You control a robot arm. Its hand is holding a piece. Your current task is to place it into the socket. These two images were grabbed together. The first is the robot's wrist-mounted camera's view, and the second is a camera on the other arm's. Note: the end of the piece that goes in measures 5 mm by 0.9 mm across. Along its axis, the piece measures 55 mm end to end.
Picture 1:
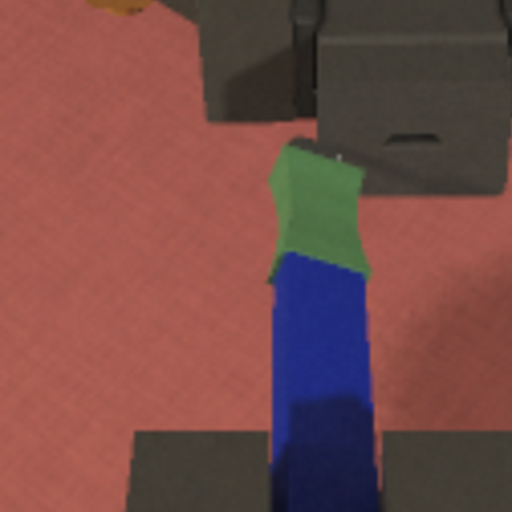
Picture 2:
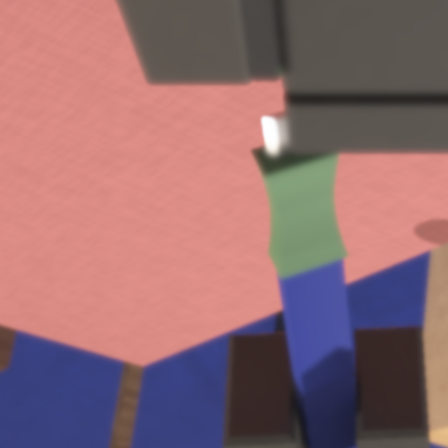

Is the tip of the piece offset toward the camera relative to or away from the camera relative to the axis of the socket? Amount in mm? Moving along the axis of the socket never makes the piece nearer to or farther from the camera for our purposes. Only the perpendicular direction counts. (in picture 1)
0 mm
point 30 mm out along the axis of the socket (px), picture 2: (386, 297)
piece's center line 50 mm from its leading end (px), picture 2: (329, 420)
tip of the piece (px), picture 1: (315, 144)

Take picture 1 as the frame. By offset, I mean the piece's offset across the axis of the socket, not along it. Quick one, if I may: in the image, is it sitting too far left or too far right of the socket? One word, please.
left

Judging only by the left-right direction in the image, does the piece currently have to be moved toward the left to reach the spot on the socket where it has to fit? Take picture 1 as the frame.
No
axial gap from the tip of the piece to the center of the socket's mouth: 1 mm
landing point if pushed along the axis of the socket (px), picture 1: (315, 138)
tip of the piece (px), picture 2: (290, 112)
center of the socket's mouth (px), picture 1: (413, 141)

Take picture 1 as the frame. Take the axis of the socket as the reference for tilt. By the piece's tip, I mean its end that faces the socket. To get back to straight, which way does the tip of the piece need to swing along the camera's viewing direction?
Toward the camera

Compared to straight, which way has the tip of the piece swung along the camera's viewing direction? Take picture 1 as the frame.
Away from the camera
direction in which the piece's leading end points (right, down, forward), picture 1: [0.00, -0.65, 0.76]

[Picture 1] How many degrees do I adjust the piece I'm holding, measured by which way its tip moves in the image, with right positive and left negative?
2°

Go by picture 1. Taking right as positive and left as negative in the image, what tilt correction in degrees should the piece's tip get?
2°
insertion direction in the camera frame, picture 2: [0.00, -0.56, -0.83]

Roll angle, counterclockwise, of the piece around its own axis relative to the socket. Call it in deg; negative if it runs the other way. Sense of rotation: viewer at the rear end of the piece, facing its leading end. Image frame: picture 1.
-22
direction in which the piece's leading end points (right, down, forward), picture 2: [-0.04, -0.61, -0.79]
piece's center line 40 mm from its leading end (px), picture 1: (323, 464)
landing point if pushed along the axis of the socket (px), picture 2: (289, 104)
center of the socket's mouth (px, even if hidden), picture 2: (386, 101)

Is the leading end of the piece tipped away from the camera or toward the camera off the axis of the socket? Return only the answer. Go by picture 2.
away

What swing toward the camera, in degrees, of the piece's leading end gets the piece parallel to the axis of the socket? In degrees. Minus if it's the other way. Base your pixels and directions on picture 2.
4
